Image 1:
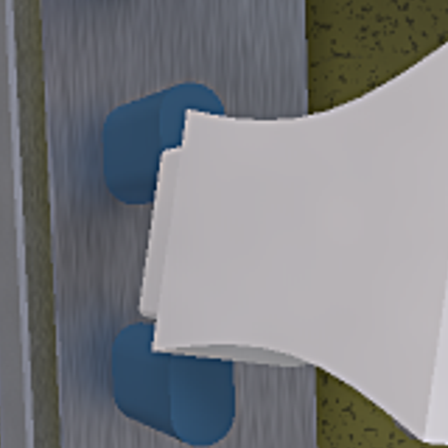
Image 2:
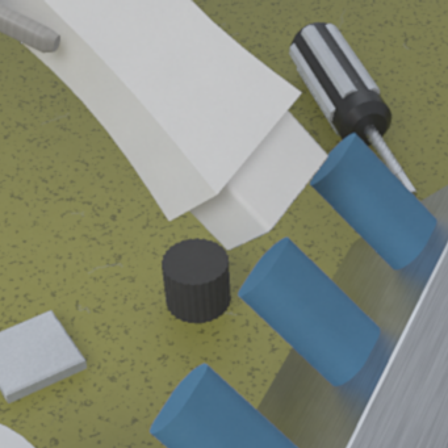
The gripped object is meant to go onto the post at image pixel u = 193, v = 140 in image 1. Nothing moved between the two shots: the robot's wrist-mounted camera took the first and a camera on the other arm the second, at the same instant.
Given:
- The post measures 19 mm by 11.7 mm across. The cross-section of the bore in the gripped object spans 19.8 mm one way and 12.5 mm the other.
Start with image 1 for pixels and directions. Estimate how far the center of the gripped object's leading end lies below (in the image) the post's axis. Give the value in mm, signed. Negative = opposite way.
16.4

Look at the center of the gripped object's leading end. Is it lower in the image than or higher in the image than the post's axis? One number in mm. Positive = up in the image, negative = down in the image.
-16.4

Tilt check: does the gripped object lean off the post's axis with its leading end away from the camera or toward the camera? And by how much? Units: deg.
Away, 3 degrees

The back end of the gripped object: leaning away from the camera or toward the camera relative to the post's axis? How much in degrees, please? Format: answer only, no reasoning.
Toward, 3 degrees

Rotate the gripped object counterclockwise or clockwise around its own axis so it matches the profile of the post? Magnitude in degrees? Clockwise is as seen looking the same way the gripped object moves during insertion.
Counterclockwise, 11 degrees

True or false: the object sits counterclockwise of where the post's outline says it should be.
False.

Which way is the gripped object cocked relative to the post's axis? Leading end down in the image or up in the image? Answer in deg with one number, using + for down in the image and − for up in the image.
0
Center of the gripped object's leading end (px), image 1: (206, 241)
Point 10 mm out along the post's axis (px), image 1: (218, 135)
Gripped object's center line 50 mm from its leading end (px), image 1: (353, 244)
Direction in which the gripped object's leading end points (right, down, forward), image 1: [-0.43, -0.06, 0.90]
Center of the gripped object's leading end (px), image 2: (277, 203)
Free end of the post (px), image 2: (263, 266)
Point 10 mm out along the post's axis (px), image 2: (231, 235)
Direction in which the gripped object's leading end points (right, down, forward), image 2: [0.67, 0.68, 0.30]
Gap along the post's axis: 5.5 mm
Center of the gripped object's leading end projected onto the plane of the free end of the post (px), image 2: (294, 219)
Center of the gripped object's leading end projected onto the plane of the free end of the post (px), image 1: (194, 241)
